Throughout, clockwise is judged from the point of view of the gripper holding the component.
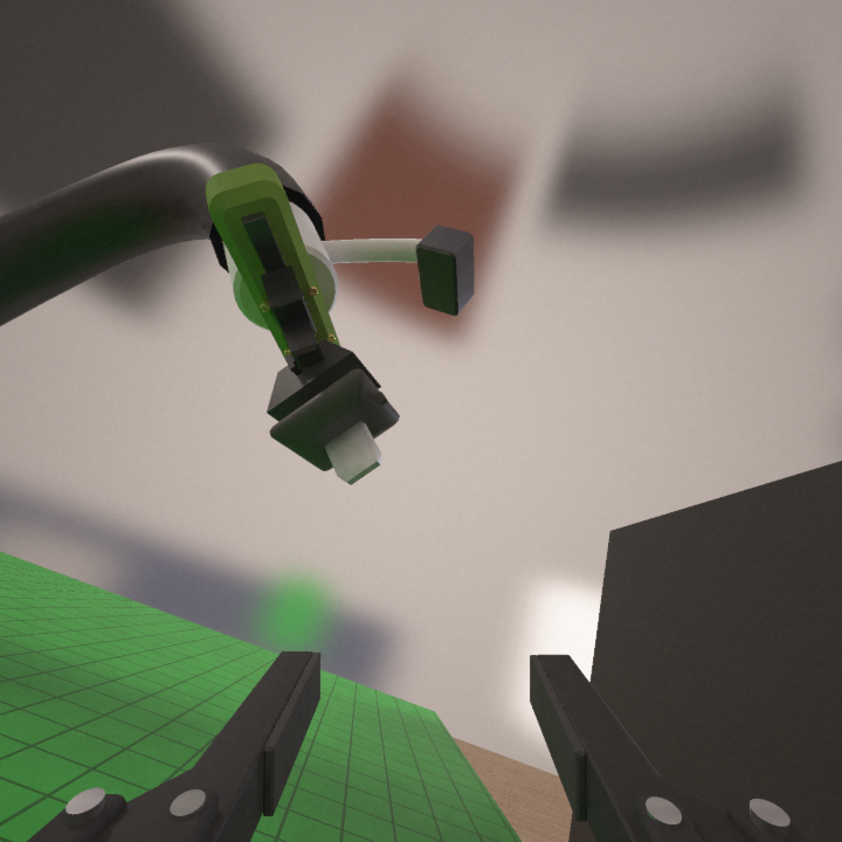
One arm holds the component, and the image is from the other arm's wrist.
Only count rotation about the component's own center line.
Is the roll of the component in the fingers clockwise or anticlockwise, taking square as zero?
Clockwise
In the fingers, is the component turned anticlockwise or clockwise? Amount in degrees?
Clockwise, 16°
